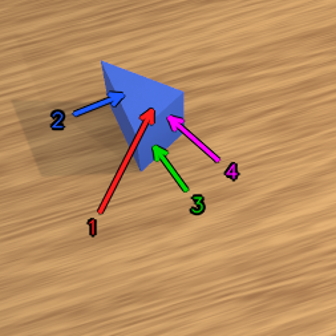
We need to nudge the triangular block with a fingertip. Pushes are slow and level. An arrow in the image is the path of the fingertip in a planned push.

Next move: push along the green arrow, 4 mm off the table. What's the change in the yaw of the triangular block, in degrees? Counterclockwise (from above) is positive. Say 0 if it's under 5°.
0
